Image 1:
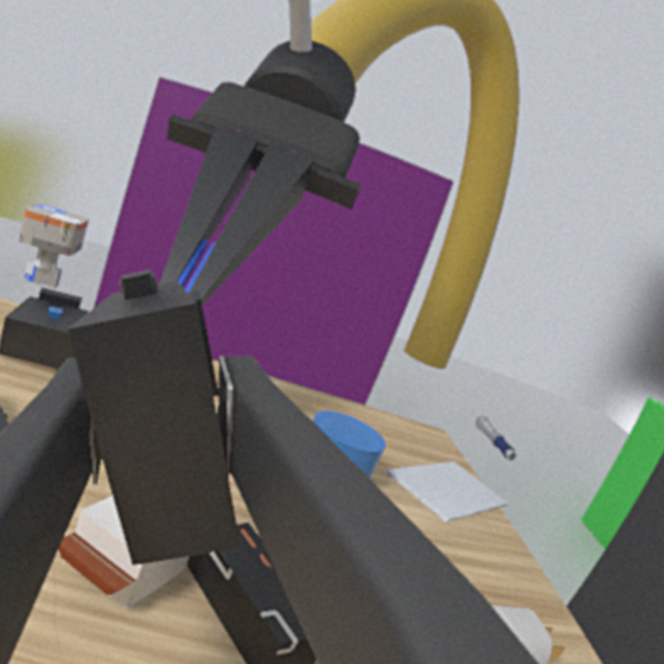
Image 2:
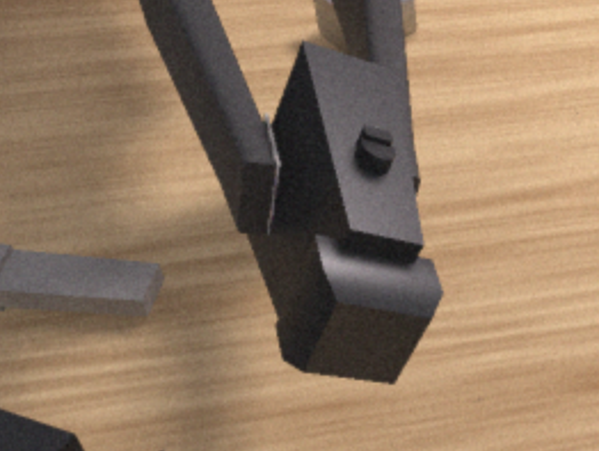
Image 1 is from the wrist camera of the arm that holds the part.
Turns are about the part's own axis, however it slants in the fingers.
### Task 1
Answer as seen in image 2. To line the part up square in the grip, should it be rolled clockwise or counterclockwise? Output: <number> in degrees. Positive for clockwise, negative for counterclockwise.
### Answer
-11
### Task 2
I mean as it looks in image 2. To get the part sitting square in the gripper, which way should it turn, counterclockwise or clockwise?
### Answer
counterclockwise
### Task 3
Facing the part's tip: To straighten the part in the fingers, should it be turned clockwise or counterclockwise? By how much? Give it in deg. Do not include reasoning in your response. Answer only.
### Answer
counterclockwise, 11°
